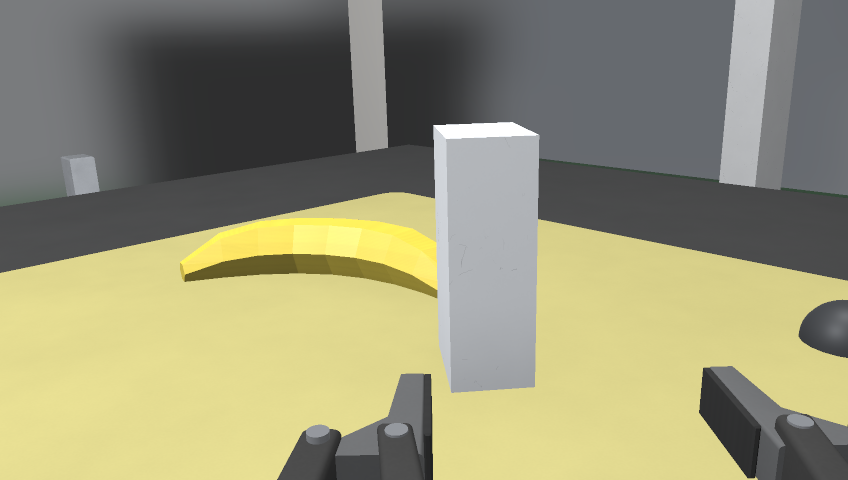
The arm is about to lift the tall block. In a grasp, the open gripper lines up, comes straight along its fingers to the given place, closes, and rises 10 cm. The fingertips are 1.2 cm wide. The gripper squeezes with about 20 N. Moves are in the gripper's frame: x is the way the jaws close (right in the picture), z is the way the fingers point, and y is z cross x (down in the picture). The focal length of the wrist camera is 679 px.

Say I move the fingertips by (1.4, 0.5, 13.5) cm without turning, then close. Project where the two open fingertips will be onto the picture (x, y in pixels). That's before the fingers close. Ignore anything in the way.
(462, 250) and (610, 246)

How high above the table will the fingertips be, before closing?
4.4 cm

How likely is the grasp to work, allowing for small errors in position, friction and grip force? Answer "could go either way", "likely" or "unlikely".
unlikely

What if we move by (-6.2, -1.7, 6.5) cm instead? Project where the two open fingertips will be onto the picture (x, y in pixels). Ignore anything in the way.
(238, 255) and (433, 250)

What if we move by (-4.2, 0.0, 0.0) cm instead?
(253, 400) and (520, 394)

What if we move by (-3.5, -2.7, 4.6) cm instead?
(309, 237) and (527, 232)

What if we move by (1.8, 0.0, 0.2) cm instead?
(506, 390) and (772, 383)

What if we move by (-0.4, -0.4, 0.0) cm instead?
(412, 379) and (682, 373)

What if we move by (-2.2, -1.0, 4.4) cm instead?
(356, 294) and (571, 288)

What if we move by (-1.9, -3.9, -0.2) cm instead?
(340, 241) and (631, 234)
